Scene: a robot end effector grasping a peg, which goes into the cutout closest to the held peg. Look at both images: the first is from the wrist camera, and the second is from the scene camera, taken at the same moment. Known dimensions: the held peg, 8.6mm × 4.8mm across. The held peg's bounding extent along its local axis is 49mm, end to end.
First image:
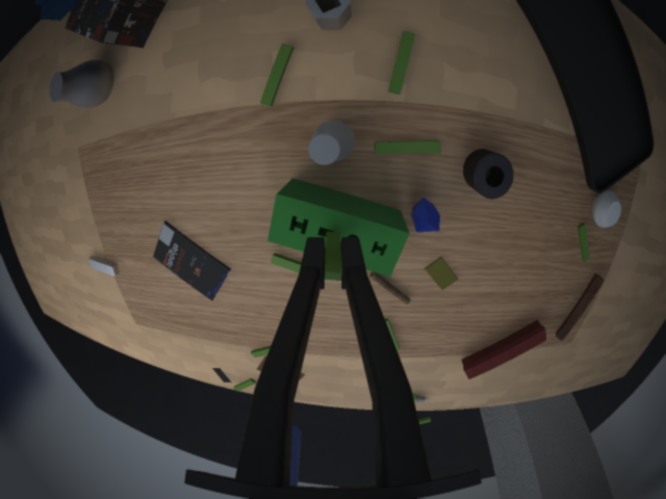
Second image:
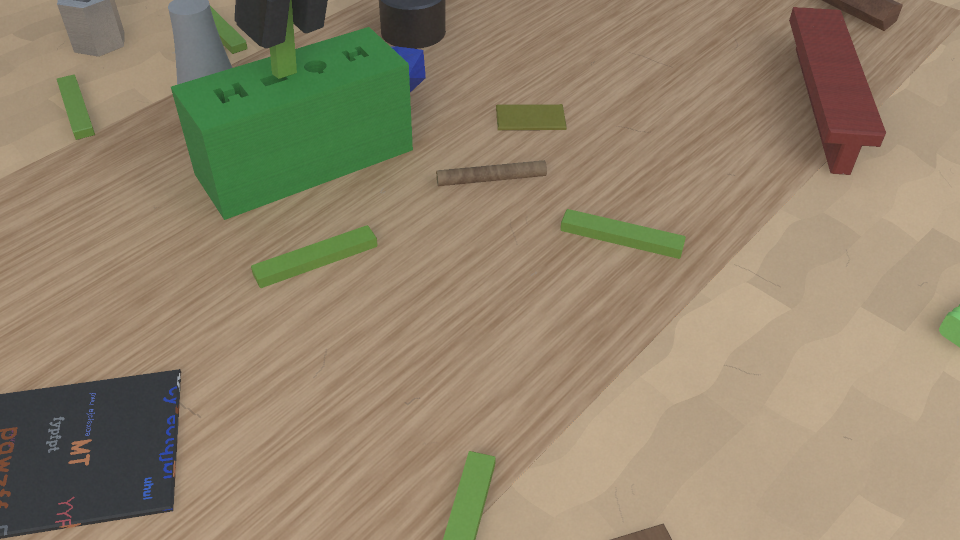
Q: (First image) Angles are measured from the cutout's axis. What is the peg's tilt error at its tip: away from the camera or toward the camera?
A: The tip is off by 2° away from the camera.

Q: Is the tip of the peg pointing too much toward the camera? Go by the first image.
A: No

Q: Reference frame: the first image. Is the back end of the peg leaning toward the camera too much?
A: Yes

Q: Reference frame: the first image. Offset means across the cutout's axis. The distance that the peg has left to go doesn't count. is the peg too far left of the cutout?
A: no

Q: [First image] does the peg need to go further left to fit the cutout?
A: yes

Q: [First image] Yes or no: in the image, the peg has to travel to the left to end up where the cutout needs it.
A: Yes

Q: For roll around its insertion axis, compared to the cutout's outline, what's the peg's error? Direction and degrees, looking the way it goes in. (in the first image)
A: Counterclockwise 10°

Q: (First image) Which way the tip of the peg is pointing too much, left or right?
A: It points too much to the left.
